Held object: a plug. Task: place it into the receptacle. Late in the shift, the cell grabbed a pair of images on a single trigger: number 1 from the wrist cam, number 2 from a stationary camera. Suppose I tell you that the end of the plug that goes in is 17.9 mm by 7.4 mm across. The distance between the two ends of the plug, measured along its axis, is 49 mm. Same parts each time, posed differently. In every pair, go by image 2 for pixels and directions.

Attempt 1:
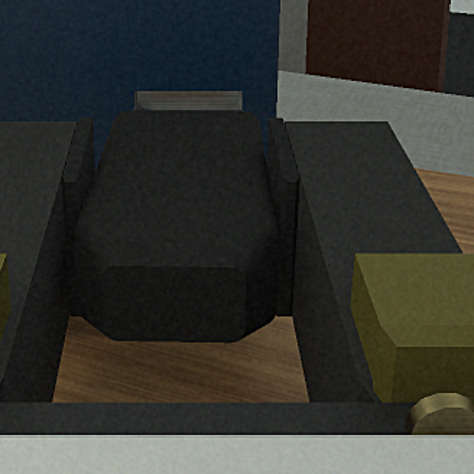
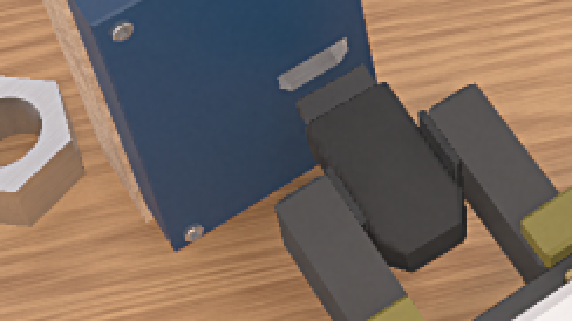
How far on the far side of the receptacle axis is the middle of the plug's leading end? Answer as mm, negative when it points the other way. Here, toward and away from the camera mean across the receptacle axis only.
0.1
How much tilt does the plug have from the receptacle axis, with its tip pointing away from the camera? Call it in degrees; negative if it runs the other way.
1
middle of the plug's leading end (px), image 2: (331, 91)
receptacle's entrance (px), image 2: (314, 67)
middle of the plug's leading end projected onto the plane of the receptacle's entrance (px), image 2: (314, 67)

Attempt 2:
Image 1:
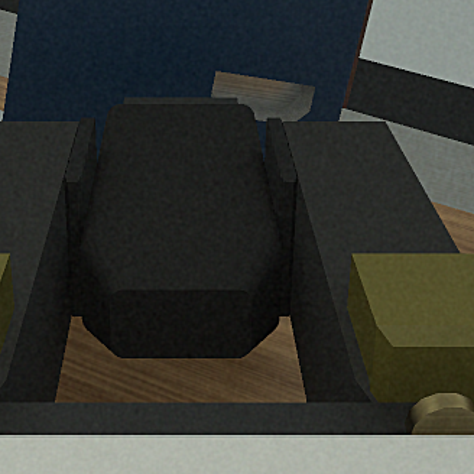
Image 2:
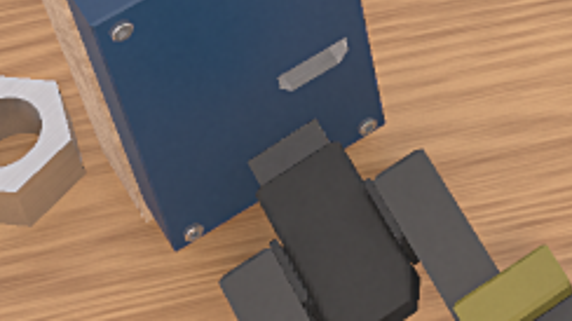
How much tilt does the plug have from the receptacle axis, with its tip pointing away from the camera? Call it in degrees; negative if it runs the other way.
-5
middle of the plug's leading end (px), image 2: (285, 145)
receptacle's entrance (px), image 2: (314, 67)
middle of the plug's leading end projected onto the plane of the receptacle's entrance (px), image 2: (256, 103)

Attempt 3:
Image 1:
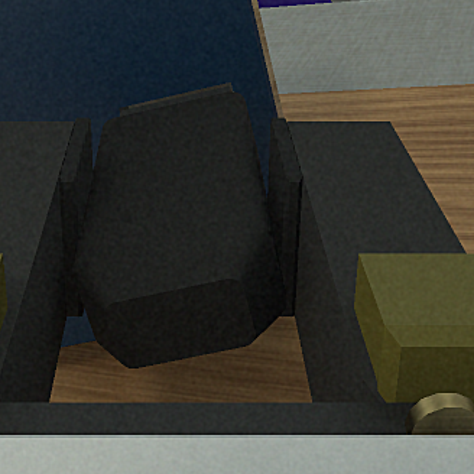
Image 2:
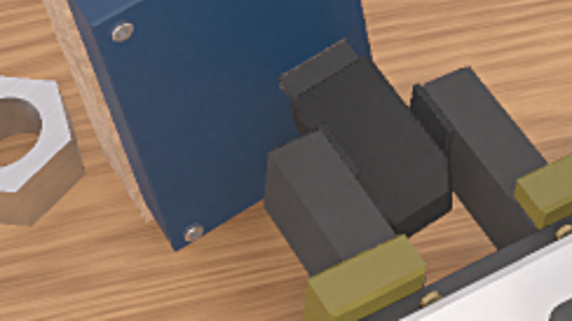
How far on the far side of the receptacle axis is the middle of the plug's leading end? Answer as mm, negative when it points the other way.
0.1
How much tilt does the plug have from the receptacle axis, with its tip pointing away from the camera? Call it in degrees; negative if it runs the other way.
0
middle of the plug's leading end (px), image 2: (314, 67)
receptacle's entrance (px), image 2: (314, 67)
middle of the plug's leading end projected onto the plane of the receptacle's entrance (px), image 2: (314, 67)
